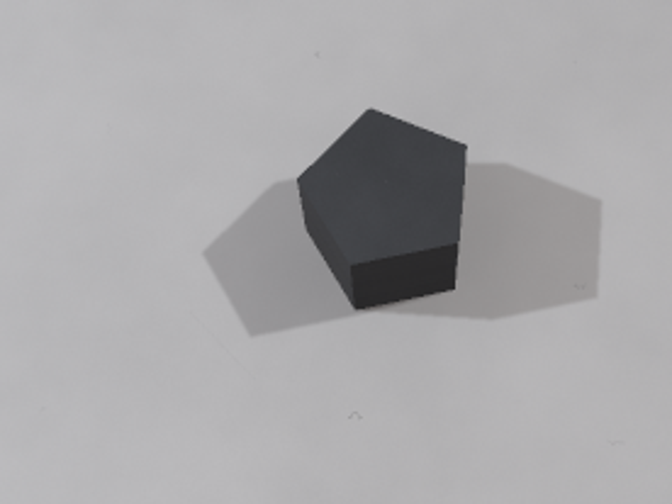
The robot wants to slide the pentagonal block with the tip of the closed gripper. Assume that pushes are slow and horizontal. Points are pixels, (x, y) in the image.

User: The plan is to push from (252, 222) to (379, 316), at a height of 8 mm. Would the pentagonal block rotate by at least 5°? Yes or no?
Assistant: Yes

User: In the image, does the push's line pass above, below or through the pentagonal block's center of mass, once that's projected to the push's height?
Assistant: Below it

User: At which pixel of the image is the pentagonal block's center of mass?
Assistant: (389, 212)

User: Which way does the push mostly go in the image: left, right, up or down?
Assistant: right
